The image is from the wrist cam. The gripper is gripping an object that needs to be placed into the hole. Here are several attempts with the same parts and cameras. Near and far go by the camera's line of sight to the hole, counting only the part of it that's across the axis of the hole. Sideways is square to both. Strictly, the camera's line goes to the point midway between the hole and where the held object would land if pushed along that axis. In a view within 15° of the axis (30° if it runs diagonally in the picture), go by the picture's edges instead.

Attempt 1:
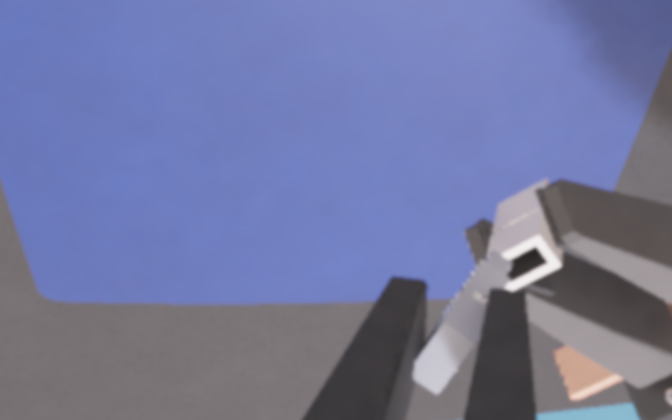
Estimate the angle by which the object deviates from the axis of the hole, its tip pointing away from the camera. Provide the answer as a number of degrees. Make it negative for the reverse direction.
5
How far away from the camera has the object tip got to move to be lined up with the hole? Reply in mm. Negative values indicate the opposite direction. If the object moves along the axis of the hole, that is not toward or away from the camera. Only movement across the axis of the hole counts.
3
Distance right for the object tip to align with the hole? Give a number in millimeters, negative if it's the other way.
5
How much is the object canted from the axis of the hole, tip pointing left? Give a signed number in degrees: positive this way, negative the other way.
-8
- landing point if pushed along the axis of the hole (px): (497, 245)

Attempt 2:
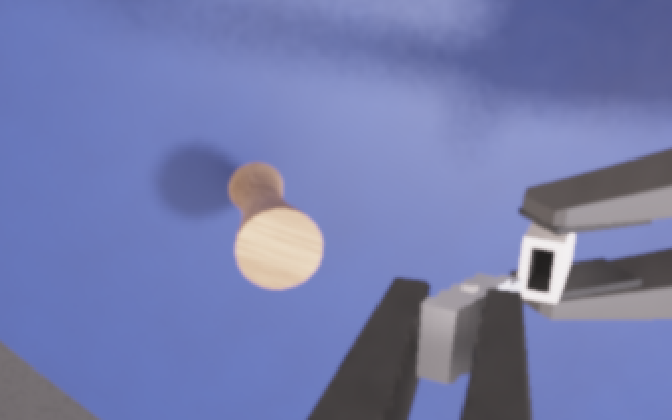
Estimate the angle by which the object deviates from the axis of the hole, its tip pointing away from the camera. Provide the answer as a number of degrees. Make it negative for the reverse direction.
4
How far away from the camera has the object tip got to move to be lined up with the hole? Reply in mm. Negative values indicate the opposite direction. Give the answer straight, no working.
-3
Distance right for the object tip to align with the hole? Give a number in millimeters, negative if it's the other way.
3
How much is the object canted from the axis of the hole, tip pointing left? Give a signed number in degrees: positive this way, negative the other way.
-13
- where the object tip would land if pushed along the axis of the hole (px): (519, 278)

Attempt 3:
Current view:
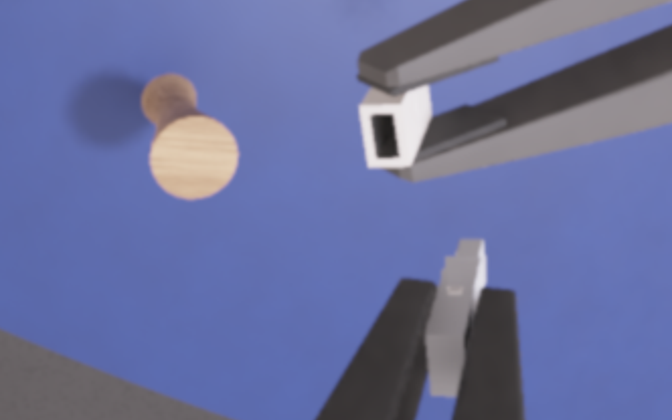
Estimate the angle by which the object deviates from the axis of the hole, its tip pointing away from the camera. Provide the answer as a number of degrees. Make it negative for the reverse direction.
0
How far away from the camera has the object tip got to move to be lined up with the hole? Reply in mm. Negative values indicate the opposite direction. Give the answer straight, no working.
-13
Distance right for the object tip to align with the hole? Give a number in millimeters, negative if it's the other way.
-21
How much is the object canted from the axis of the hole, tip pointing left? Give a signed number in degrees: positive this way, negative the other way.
0
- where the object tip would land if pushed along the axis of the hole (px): (477, 237)

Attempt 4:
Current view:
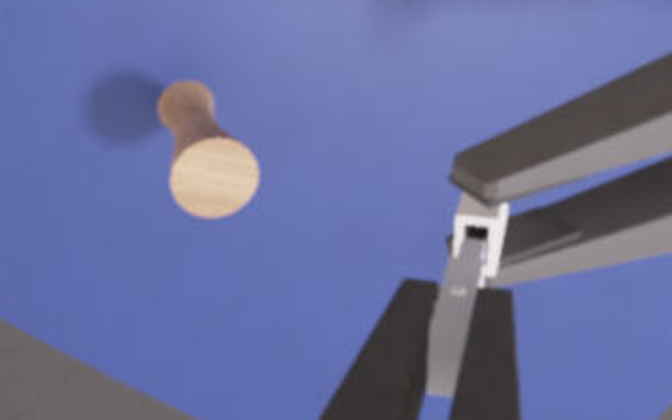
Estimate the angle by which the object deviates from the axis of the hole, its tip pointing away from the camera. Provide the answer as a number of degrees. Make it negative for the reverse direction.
0
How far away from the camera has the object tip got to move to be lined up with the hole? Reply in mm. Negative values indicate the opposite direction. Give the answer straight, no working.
0
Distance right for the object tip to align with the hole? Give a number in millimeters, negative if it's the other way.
0
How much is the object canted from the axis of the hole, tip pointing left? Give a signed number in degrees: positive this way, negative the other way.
0
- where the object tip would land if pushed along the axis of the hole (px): (475, 246)

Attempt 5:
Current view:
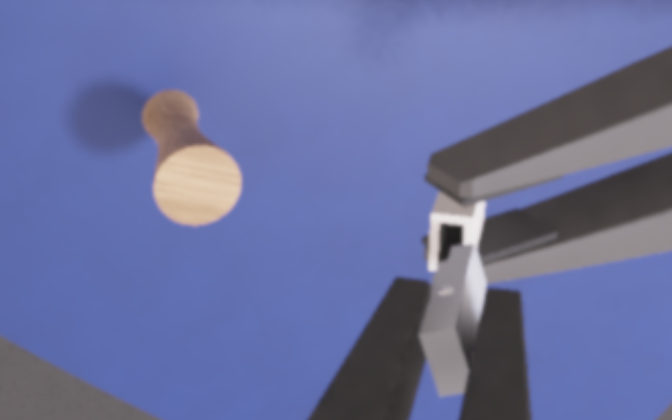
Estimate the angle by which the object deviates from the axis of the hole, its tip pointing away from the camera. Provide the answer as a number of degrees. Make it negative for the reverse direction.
2
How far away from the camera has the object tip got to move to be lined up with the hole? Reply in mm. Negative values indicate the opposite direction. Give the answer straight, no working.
0
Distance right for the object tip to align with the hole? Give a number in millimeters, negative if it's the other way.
-4
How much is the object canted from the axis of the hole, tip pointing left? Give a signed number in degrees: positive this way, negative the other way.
0
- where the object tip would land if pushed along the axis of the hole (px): (472, 251)

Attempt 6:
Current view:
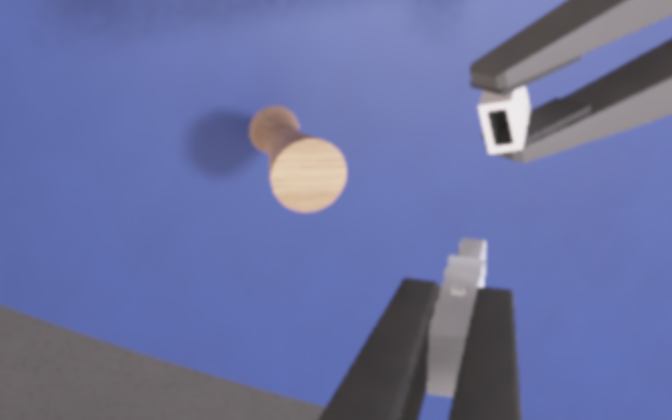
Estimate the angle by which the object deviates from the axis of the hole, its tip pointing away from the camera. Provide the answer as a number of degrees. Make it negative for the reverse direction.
0
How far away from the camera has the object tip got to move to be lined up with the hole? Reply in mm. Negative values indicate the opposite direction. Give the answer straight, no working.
-2
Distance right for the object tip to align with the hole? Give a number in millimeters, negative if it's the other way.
-1
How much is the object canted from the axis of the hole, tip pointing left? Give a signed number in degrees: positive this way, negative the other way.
0
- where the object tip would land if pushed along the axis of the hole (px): (502, 135)

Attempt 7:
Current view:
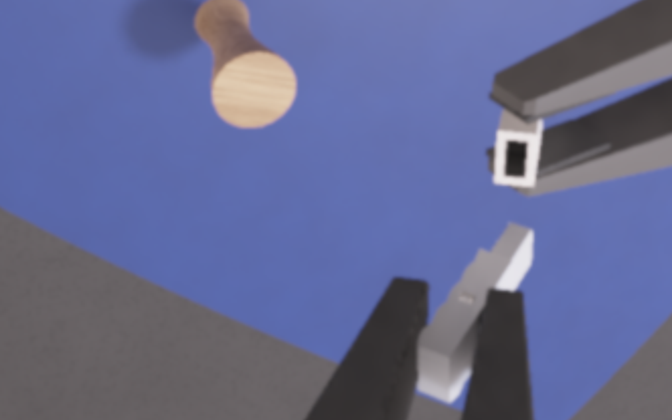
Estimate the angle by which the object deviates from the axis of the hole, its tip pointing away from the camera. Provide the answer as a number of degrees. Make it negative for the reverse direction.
-11
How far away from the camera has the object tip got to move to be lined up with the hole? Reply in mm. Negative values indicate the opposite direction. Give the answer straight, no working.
1
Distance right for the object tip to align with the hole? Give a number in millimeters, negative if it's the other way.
-3
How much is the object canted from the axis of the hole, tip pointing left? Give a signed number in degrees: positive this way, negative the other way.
-18
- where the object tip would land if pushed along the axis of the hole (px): (533, 159)

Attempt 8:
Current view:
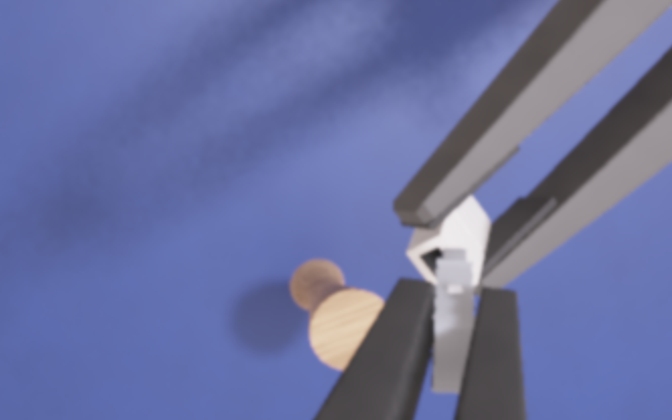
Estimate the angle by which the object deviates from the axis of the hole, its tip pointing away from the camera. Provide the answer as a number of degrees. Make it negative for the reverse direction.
7
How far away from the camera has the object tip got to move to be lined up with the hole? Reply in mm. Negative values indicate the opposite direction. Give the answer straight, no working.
4
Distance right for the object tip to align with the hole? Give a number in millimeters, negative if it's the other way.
-2
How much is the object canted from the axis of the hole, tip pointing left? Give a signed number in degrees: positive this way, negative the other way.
6
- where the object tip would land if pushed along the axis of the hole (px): (457, 254)
